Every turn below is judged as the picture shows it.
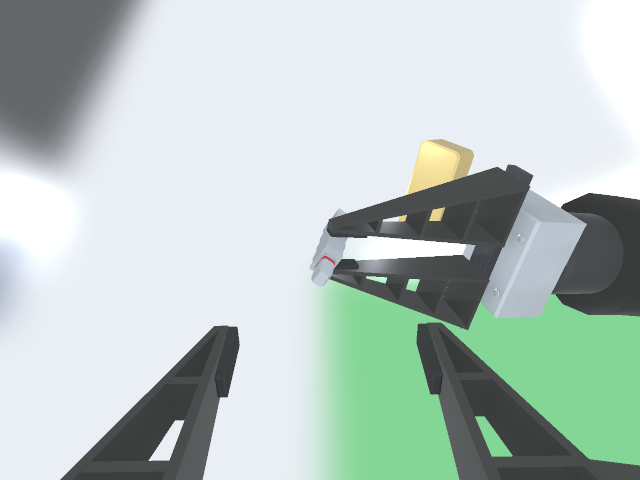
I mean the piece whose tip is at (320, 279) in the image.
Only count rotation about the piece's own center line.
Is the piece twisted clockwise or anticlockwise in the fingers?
clockwise

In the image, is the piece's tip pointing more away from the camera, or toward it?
toward

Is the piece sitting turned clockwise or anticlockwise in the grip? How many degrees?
21 degrees clockwise
